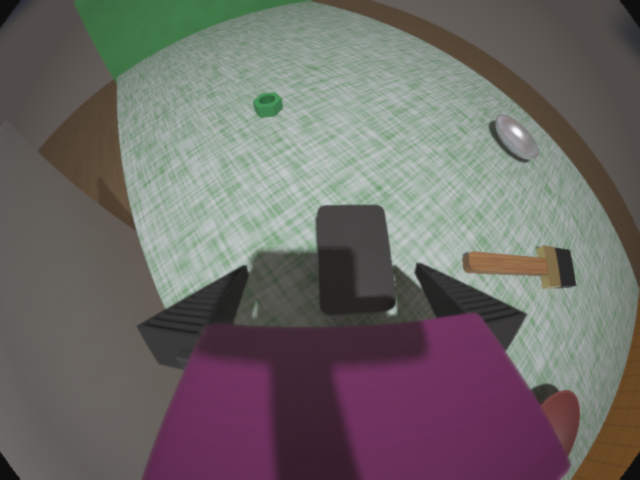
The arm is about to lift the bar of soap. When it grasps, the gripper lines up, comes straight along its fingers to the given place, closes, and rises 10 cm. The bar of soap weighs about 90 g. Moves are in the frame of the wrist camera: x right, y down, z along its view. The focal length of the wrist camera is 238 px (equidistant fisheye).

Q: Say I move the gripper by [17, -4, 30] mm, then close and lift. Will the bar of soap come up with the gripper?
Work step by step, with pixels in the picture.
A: Open fingertips: [281, 260] and [420, 257]
Their height above the table: 20 mm
Way in: clear.
The fingers overlap it by 11 mm from their tips.
Width at the pads: 54 mm
Once gripped, the pads press on it head-on.
Weight: about 90 g
Center of mass: [353, 259]
The pads can hold that.
Answer: Yes.
